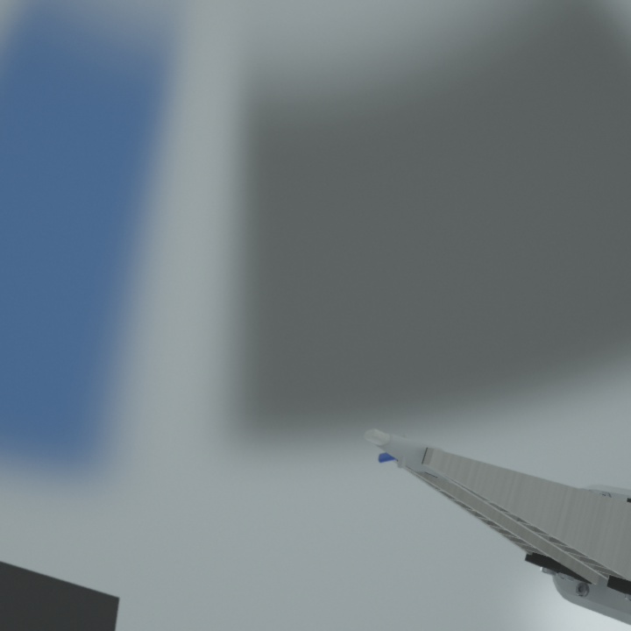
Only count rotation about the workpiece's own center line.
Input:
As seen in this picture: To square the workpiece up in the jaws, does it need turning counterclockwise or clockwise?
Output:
clockwise

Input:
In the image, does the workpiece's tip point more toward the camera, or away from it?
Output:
toward
